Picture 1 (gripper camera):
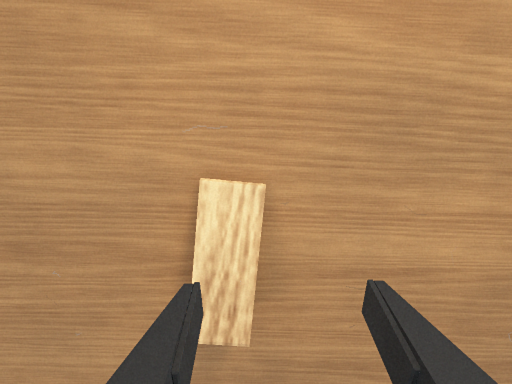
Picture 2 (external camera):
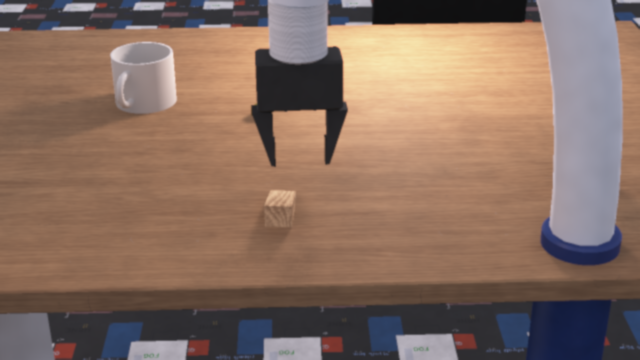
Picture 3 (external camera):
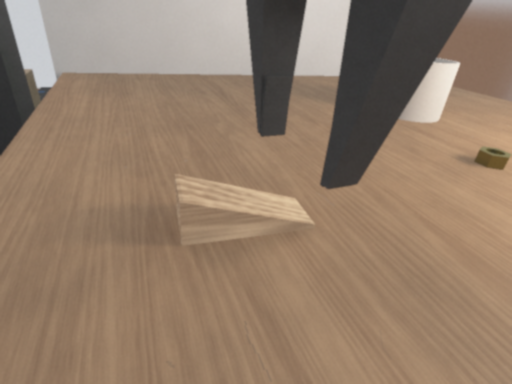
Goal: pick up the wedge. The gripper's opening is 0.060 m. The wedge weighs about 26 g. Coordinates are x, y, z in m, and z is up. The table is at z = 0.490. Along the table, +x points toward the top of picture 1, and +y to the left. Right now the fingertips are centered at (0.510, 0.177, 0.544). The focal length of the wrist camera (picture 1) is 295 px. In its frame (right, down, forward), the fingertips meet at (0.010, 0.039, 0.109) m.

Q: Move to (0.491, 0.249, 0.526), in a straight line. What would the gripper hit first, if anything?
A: Nothing
